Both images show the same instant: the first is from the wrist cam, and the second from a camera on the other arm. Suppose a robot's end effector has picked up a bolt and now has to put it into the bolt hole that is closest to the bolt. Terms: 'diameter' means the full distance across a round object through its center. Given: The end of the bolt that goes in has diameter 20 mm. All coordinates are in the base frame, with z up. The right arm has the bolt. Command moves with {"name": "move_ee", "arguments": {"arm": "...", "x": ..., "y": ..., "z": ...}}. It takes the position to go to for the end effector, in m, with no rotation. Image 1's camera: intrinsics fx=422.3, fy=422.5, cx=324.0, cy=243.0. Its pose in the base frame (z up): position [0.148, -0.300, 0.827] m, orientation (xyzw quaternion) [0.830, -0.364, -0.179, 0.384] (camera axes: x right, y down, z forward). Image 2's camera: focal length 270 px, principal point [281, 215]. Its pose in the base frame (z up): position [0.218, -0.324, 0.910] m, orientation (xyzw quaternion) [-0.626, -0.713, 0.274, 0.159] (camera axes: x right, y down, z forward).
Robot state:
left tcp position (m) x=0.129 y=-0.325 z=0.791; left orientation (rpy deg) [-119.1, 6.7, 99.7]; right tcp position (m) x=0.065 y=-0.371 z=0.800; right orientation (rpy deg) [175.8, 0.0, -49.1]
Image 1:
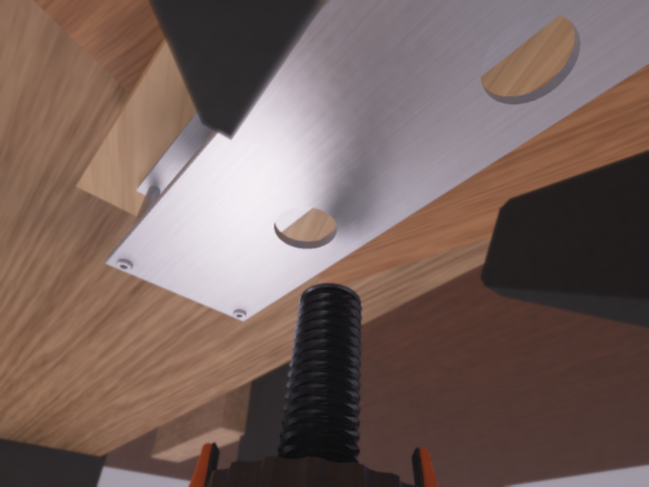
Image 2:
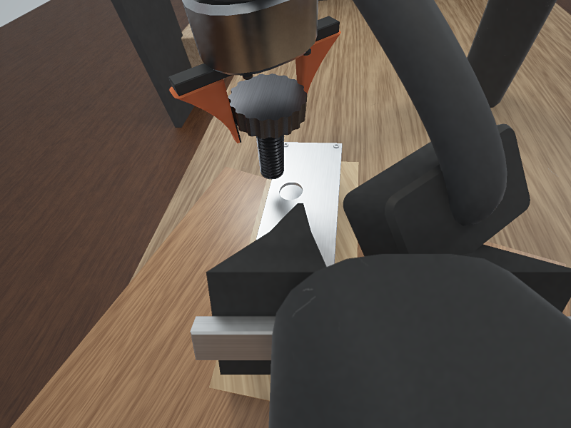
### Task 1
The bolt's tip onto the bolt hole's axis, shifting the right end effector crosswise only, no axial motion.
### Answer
{"name": "move_ee", "arguments": {"arm": "right", "x": 0.068, "y": -0.357, "z": 0.800}}
